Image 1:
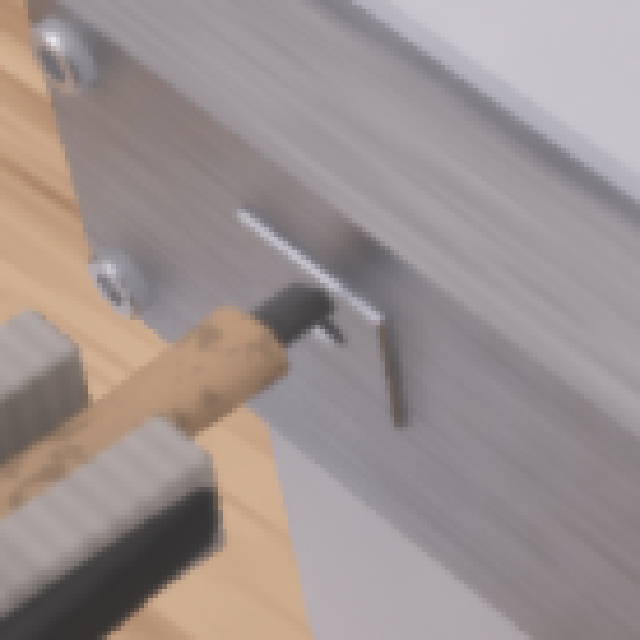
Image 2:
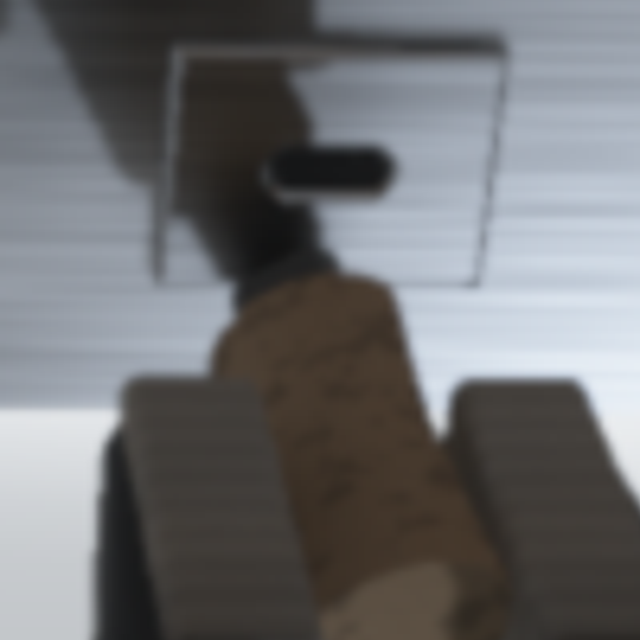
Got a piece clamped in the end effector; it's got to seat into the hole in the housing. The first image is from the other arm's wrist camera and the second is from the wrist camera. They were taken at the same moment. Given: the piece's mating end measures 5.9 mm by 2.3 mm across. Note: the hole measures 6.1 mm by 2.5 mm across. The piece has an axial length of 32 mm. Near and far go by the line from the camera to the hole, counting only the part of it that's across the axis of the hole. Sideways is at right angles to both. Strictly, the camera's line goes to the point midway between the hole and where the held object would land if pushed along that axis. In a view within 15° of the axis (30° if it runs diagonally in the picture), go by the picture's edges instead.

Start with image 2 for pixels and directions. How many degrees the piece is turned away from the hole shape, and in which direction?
29° counterclockwise

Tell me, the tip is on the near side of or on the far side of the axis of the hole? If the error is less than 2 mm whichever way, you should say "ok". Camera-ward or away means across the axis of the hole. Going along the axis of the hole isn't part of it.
Far side

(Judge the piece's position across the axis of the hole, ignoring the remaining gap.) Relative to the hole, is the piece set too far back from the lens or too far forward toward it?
Too far back from the lens, 4.3 mm.

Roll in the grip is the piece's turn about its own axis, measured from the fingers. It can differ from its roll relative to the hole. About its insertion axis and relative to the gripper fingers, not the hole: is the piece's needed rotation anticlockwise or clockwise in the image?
clockwise

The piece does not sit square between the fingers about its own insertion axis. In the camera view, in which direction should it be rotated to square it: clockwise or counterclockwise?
Clockwise
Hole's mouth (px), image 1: (316, 322)
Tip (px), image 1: (314, 297)
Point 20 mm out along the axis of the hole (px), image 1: (111, 472)
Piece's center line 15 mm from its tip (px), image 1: (157, 410)
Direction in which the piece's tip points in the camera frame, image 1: [0.69, -0.55, 0.48]
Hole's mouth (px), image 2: (331, 172)
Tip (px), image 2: (284, 281)
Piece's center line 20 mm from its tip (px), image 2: (352, 484)
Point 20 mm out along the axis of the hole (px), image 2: (404, 364)
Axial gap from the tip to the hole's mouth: 1.2 mm
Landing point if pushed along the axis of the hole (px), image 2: (280, 270)
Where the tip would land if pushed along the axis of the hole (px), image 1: (325, 288)

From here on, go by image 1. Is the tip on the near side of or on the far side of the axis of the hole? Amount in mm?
5.6 mm to the near side

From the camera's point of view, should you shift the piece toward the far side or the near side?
The far side
